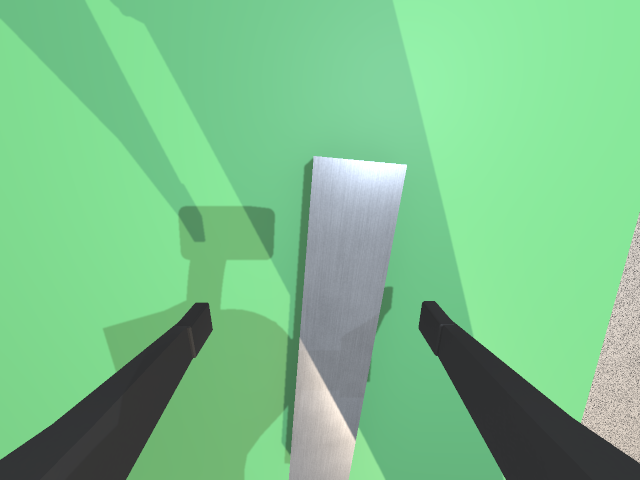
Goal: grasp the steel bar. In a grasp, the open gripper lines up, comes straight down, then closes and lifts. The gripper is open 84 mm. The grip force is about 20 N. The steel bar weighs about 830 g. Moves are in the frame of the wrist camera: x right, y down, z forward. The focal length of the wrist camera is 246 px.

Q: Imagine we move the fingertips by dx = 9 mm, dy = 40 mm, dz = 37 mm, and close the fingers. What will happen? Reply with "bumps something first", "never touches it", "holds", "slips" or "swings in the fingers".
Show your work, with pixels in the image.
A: Open fingertips: (257, 367) and (408, 366)
Their height above the table: 6 mm
Way in: clear.
The fingers overlap it by 9 mm from their tips.
Width at the pads: 37 mm
Once gripped, the pads press on it about 5° from head-on.
Weight: about 830 g
Center of mass: (333, 349), 13 mm horizontally from the middle of where it's gripped
The pads can hold that.
Answer: holds

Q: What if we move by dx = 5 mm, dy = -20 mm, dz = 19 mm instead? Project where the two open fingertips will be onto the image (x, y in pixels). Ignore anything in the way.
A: (240, 261) and (414, 260)

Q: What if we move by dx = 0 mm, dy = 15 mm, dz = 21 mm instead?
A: (230, 334) and (402, 333)

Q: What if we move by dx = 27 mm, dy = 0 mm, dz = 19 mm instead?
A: (285, 304) and (459, 303)

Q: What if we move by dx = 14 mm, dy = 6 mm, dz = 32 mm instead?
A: (264, 309) and (421, 308)
